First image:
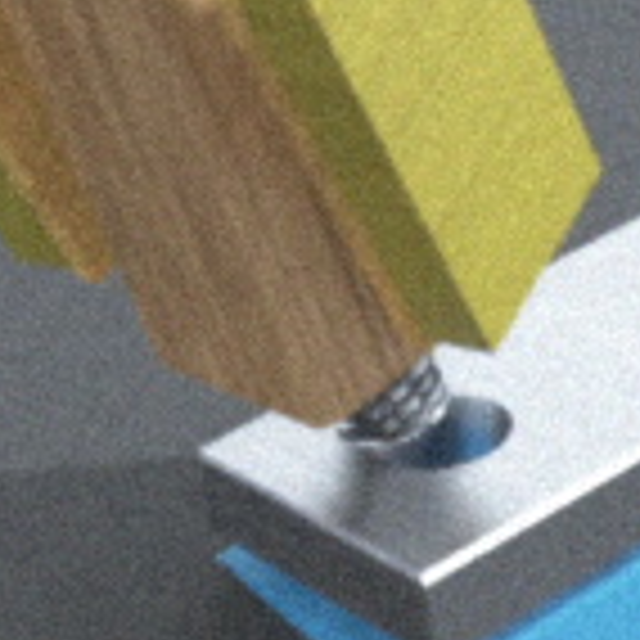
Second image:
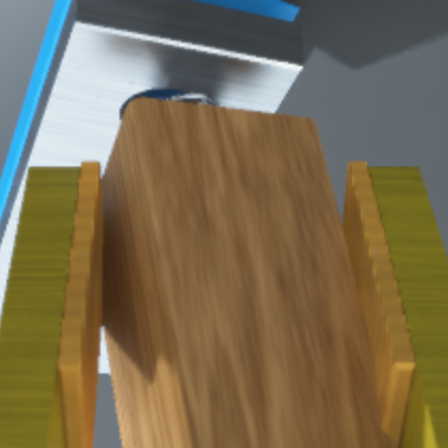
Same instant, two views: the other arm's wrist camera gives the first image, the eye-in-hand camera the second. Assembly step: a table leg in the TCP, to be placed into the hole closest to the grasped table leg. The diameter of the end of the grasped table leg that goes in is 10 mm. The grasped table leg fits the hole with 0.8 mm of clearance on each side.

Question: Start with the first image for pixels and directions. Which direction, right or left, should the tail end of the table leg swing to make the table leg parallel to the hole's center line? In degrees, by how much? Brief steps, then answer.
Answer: Tip at x=393, y=414
30 mm back along its center line: x=256, y=94
If it were straight, that would be at x=332, y=68
The difference has a component of 79.9 px left
At about 13.54 px/mm, that's 79.9 / 13.54 = 5.9 mm
Its tail end leans asin(5.9 / 30) = 11° that way, so its tip points right
=> 11 degrees right

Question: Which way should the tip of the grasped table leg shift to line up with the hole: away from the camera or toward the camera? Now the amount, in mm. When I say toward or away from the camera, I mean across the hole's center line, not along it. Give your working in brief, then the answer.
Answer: The first image: tip at x=393, y=414, hole at x=442, y=431
The second image: tip at x=187, y=118, hole at x=162, y=115
Let g be the gap along the axis, d the offset away from the first image's camera, and s the offset to the right in the first image
s ≈ -3.6 mm
In the first image it looks 2.0 mm out along the axis: 0.86 g + 0.51 d + 0.01 s = 2.0
In the second image it looks 3.2 mm across the axis (right is positive): 0.64 d - 0.77 s = 3.2
Solving: g = 2.0 mm, d = 0.7 mm
=> 0.7 mm toward
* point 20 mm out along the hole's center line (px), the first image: x=405, y=208
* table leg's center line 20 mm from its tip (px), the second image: x=210, y=235
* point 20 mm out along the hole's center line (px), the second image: x=161, y=244
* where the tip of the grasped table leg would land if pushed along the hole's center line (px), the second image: x=186, y=107
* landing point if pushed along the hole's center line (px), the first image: x=397, y=435

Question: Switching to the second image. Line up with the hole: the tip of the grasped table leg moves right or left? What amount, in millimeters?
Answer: 3.3 mm left

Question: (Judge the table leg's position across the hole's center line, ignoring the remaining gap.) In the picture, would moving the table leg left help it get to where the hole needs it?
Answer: Yes
